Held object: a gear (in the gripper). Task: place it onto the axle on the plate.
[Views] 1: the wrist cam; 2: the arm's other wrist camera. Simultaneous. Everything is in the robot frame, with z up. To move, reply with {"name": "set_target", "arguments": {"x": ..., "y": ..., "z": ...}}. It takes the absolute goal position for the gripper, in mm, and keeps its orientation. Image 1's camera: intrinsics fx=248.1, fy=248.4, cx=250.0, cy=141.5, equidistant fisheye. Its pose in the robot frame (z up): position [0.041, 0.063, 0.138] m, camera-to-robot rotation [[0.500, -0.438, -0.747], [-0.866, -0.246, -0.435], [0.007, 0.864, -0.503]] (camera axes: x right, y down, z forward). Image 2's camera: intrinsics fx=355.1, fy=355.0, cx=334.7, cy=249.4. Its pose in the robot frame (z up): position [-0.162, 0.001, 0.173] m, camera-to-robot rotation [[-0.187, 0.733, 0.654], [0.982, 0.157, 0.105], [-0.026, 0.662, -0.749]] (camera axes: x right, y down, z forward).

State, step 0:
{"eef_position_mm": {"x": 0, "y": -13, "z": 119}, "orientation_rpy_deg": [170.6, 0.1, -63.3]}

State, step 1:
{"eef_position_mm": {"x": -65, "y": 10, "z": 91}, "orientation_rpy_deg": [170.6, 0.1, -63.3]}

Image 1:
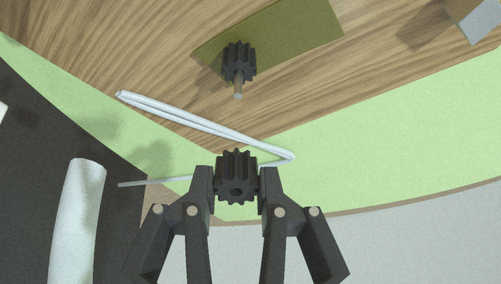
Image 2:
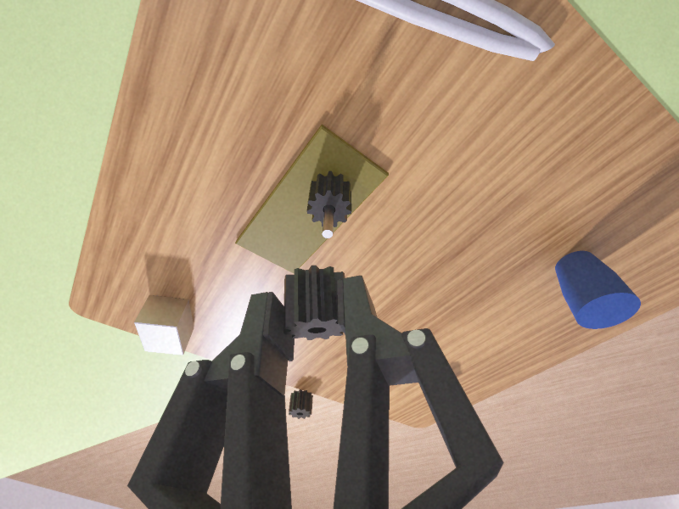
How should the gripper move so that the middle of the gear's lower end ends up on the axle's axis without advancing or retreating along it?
{"name": "set_target", "arguments": {"x": -56, "y": 15, "z": 91}}
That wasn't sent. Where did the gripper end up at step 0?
{"x": 0, "y": -13, "z": 119}
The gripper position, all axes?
{"x": -65, "y": 10, "z": 91}
